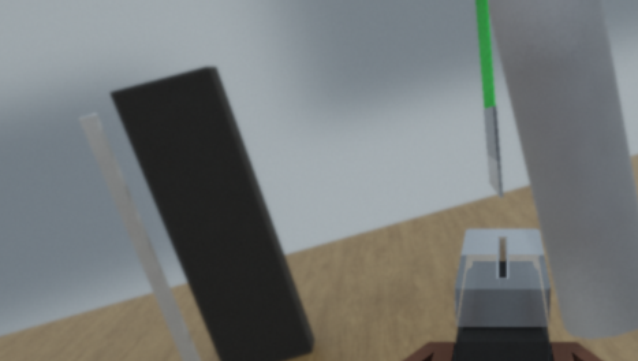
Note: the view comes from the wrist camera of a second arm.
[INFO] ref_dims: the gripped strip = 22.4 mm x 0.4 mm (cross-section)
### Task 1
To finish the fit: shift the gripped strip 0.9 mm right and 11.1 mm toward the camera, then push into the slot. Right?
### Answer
No. That move goes the wrong way. Swing the gripped strip's tail end 4.4 degrees right and 4.9 degrees toward the camera, pivoting on its tip. Turn it 4.2 degrees clockwise, as seen from its tail end. Move the gripped strip 0.9 mm right and 11.1 mm away from the camera. Then push it straight in.

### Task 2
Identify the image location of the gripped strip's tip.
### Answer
(495, 189)

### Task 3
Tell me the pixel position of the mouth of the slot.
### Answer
(502, 255)

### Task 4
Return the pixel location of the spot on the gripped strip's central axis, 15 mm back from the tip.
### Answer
(485, 65)

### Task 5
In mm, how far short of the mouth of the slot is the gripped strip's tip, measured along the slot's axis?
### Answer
11.5 mm

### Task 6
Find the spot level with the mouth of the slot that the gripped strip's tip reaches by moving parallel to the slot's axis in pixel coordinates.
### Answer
(495, 276)

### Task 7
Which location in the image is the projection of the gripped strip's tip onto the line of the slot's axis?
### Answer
(502, 175)
